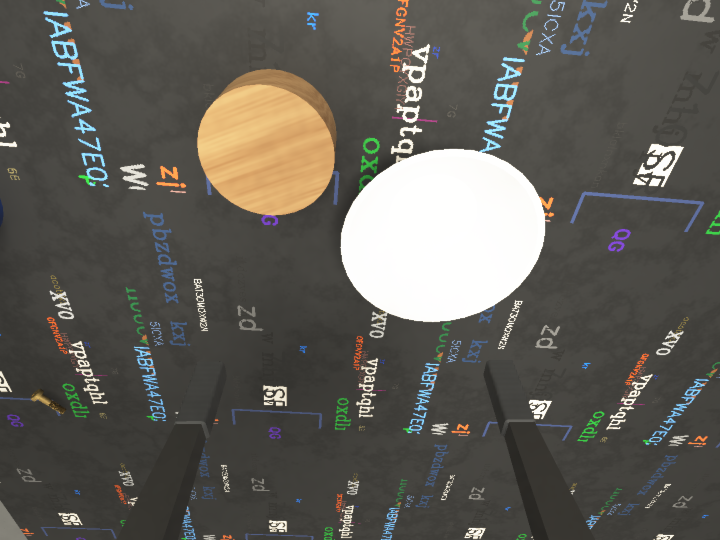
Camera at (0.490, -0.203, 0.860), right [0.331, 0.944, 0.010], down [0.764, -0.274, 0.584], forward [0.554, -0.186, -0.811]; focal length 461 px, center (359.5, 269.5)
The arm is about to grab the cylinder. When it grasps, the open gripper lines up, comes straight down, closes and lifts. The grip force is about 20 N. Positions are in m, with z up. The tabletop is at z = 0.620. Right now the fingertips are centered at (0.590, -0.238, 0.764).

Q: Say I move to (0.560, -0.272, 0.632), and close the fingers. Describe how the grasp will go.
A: It's held firmly, and lifts cleanly.

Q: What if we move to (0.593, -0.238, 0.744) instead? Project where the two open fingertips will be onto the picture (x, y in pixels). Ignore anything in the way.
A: (244, 329) and (472, 329)

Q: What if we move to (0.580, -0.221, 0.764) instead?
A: (263, 331) and (539, 330)

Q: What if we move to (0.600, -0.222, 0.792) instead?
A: (280, 461) and (580, 459)

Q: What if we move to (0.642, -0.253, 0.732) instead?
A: (274, 398) and (456, 397)

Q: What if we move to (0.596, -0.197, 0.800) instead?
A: (366, 463) and (703, 461)

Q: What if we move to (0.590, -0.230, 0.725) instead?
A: (271, 283) and (482, 283)

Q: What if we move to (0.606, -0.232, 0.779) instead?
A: (263, 436) and (528, 435)

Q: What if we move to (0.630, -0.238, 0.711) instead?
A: (299, 335) and (474, 334)
